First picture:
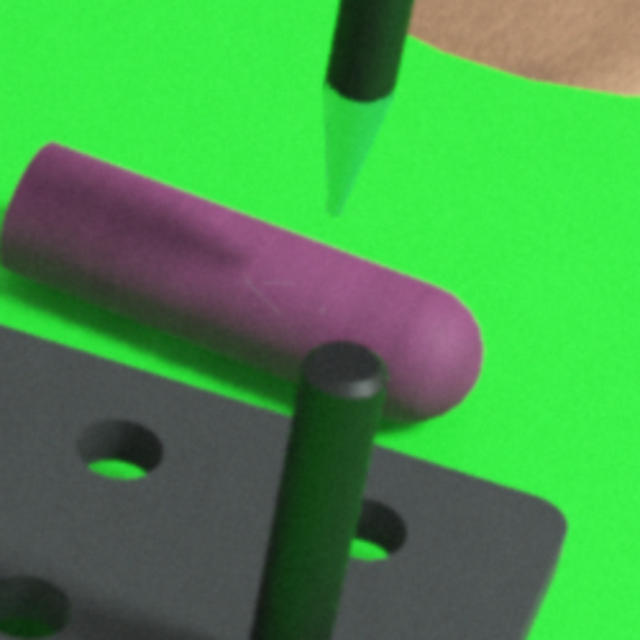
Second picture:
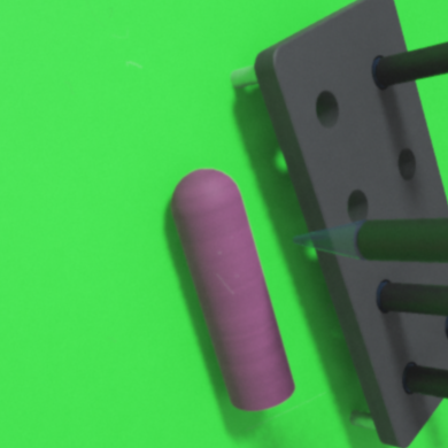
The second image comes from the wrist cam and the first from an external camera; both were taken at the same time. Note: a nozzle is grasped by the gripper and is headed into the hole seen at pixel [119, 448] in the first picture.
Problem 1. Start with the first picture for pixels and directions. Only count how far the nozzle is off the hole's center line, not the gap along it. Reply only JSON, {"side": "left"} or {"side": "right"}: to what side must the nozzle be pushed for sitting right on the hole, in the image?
{"side": "left"}
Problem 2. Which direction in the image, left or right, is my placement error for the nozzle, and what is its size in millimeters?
Right, 20 mm
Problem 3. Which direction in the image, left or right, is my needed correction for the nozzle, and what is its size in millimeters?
Left, 20 mm
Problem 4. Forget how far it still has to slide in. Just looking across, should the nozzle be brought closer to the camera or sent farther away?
closer
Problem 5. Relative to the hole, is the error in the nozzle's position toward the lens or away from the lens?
Away from the lens
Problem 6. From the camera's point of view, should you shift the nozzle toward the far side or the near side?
The near side
